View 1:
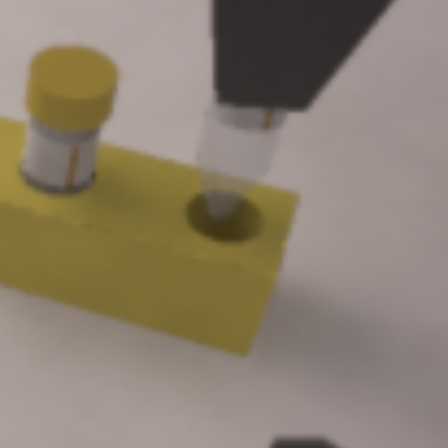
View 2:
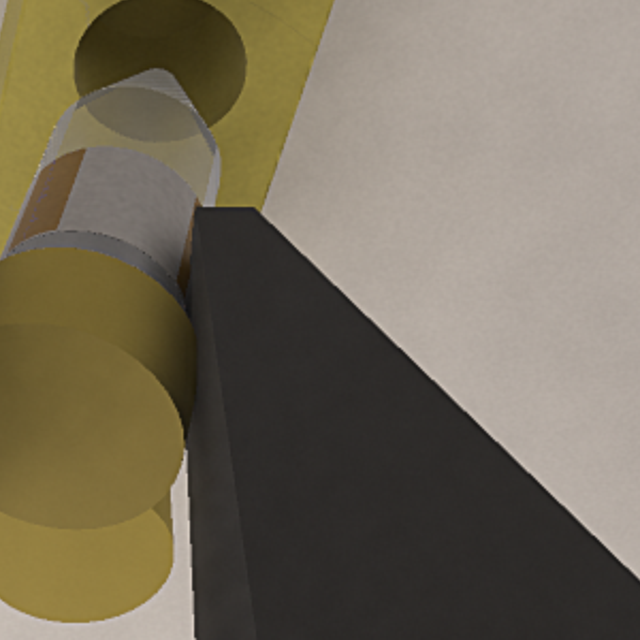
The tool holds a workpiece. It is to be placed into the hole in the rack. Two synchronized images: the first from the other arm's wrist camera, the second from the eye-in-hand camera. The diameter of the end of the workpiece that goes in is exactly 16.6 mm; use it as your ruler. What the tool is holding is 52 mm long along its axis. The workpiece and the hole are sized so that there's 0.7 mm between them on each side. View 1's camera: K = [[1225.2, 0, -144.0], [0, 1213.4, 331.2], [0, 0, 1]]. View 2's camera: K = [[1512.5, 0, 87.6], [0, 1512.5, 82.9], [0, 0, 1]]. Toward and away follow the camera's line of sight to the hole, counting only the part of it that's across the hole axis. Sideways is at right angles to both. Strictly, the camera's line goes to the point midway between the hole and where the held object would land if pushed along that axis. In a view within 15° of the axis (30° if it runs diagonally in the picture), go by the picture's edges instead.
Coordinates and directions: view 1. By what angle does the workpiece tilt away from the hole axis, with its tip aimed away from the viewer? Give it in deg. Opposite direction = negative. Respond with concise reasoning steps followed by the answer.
If it were straight, the workpiece would be seen about 49° from end-on
It's seen about 60° from end-on
Its rear end leans 60 - 49 = 11° away from the viewer, so its tip points toward the viewer
=> -11
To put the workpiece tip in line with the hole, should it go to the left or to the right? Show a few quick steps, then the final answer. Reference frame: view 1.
Tip at (217, 213), hole at (224, 216)
Gap along the axis ≈ 0.5 mm
Pushed straight in, it lands at (217, 215)
Its miss has a component of 7.7 px to the left
Scale that way ≈ 4.49 px/mm
Offset = 7.7 / 4.49 = 1.7 mm
=> Right
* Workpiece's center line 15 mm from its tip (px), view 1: (233, 156)
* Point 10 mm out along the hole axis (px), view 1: (234, 183)
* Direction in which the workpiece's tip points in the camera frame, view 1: [-0.06, 0.79, 0.61]
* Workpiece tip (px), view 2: (158, 86)
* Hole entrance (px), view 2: (160, 69)
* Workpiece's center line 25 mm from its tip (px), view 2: (115, 221)
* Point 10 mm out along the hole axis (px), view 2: (164, 120)
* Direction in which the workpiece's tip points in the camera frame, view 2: [0.19, -0.48, 0.85]
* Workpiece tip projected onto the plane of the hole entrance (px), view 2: (157, 83)
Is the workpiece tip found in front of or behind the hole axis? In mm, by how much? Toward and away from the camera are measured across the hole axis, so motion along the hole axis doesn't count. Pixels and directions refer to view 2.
Behind, 1.7 mm
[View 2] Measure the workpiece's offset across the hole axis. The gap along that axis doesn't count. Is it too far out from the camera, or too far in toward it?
Too far out from the camera, 1.7 mm.
